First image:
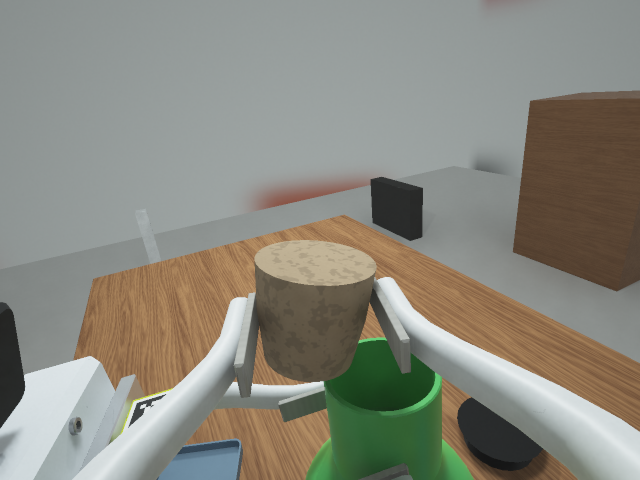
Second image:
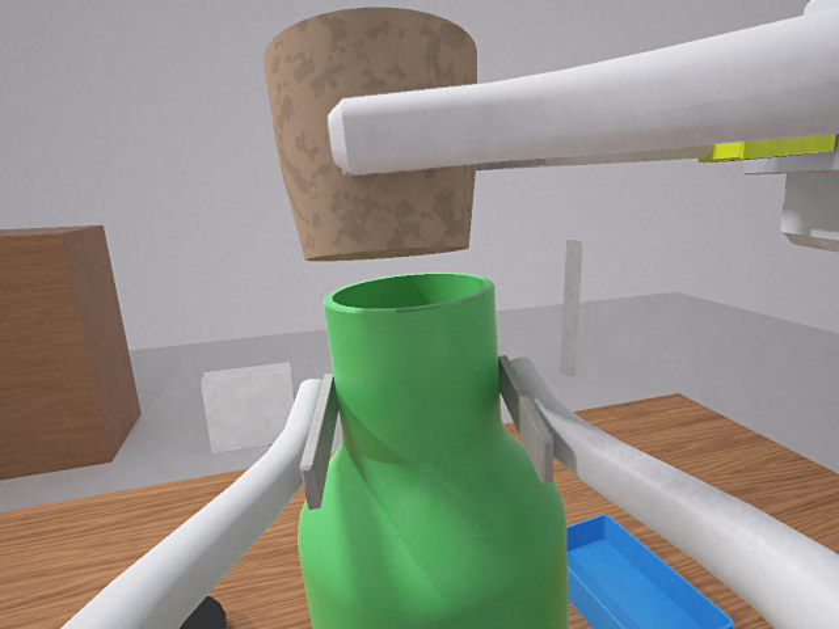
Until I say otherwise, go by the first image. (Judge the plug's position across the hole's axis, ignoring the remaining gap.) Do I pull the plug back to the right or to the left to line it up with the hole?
right
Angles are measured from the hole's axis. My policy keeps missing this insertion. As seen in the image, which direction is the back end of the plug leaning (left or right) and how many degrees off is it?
Right, 11 degrees
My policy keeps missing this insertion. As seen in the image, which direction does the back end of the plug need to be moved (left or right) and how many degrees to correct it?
Left, 11 degrees
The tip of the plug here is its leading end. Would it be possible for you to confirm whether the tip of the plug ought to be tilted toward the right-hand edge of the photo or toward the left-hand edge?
It ought to be tilted toward the right-hand edge.
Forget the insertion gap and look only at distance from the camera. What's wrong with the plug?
Too close to the camera.
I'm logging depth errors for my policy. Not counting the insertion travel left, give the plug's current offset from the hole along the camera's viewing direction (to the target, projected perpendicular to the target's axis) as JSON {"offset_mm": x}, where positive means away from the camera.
{"offset_mm": -1}
